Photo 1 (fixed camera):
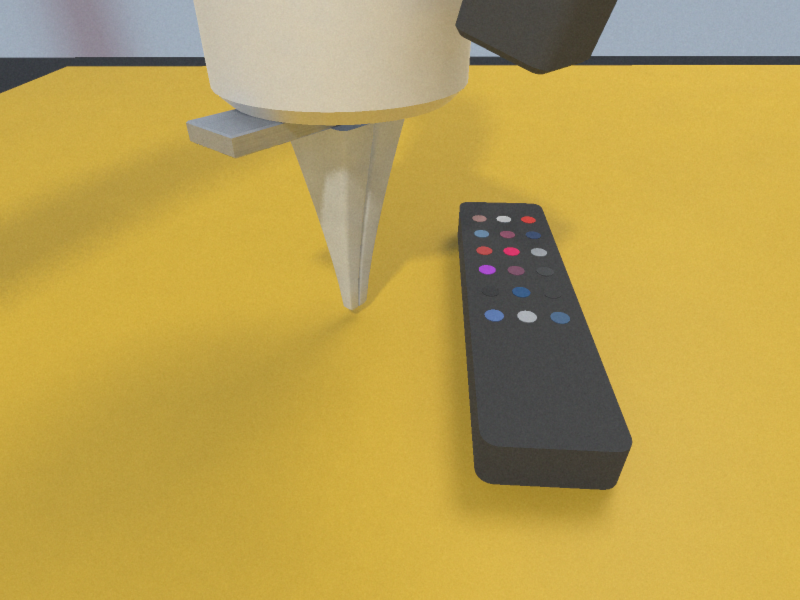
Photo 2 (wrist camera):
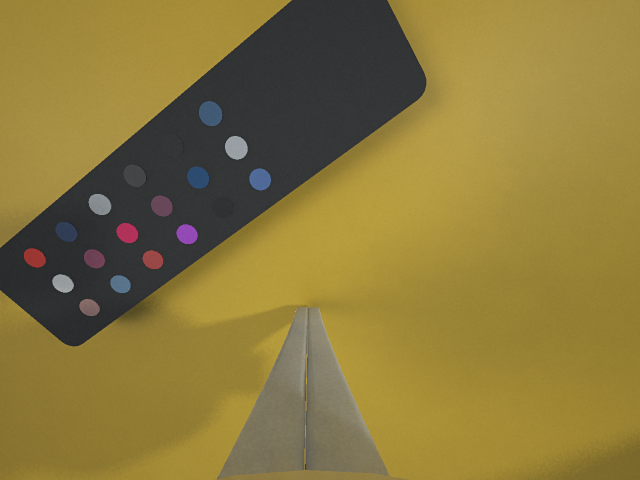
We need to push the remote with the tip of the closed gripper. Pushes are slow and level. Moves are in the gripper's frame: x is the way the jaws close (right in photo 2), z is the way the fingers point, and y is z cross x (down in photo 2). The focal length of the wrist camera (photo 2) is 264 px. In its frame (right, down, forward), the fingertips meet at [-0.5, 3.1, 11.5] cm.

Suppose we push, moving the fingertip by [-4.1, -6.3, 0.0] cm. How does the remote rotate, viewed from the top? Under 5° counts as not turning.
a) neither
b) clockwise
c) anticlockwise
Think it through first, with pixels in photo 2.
The push goes from [307, 310] to [197, 154].
In photo 2, it goes mostly up.
The center of mass is at [199, 183]. Projected to the push's height, it's at [203, 182].
The push's line passes right of the center of mass.
Pushing up, right of the center of mass, turns it counterclockwise.
Answer: c

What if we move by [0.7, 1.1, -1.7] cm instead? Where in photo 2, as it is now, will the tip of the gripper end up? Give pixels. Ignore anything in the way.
[325, 358]

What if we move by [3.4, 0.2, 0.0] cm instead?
[385, 314]

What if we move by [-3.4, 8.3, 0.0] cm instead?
[238, 452]
